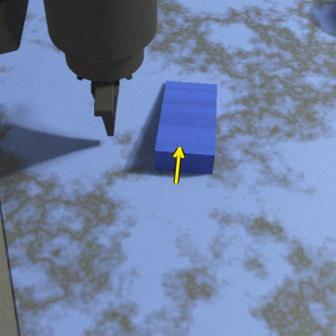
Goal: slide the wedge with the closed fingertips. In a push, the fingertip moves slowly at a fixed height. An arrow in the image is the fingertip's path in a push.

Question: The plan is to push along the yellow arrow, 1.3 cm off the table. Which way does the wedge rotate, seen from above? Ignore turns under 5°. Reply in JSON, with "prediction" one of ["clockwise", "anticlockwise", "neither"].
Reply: {"prediction": "neither"}
